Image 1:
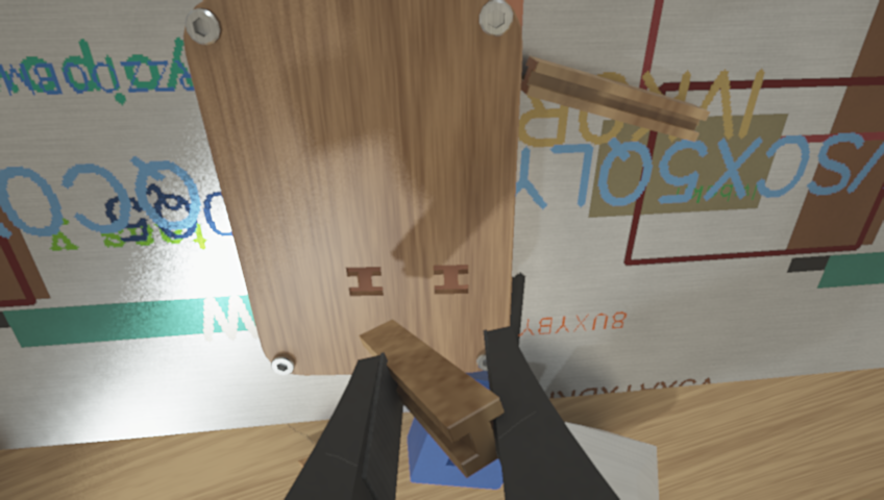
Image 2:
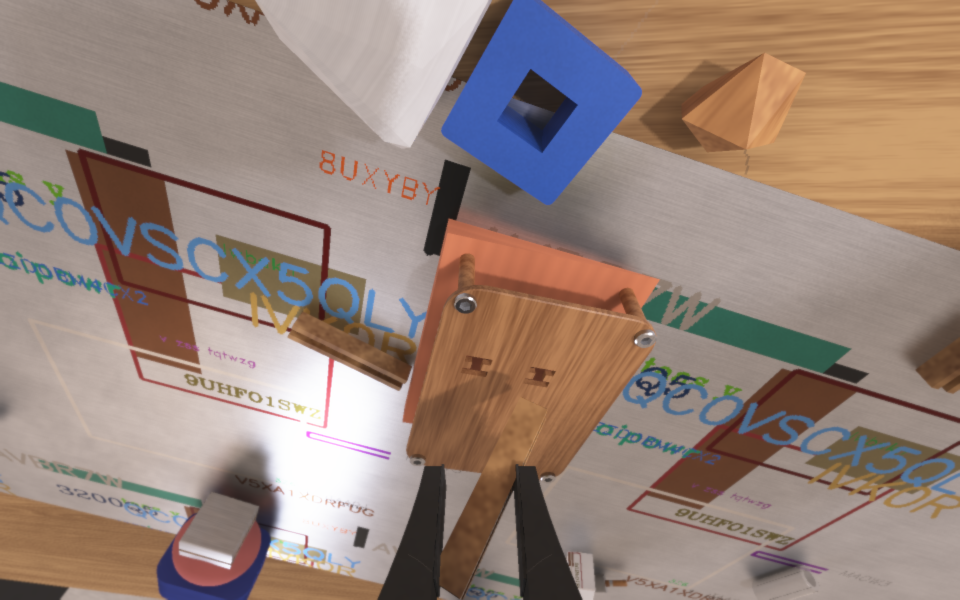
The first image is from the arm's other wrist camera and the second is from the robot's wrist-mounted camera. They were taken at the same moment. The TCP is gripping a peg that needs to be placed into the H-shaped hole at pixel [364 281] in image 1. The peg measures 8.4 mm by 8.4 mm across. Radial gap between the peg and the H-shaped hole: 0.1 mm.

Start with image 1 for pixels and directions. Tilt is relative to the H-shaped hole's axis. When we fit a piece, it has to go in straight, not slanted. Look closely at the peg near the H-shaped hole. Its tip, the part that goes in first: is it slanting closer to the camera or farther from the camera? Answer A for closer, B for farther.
B
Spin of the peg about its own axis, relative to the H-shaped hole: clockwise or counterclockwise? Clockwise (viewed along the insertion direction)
Counterclockwise
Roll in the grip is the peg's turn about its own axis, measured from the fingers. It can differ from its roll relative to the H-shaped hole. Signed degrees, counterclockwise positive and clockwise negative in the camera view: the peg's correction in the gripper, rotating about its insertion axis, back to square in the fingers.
-4°
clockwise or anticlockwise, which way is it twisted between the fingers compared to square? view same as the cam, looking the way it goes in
anticlockwise
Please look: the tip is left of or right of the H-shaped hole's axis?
Right
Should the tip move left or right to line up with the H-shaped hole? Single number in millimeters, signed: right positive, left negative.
-6.7
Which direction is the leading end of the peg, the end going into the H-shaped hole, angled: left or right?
left
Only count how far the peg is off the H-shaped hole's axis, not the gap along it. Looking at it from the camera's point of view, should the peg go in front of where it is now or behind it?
front
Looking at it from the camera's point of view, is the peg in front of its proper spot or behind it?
behind
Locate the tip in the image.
(382, 343)
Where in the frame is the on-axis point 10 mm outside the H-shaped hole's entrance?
(359, 305)
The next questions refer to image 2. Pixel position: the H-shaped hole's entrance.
(539, 377)
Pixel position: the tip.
(533, 408)
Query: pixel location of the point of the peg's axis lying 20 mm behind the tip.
(502, 471)
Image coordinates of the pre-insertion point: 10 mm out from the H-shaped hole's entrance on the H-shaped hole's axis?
(542, 402)
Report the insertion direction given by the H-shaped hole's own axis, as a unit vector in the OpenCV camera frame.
[0.00, -0.64, 0.77]
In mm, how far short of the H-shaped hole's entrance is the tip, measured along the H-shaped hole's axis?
17.2 mm
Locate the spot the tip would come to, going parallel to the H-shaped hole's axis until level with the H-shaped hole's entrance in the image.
(528, 363)
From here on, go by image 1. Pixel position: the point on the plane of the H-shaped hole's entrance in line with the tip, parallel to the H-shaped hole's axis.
(388, 299)
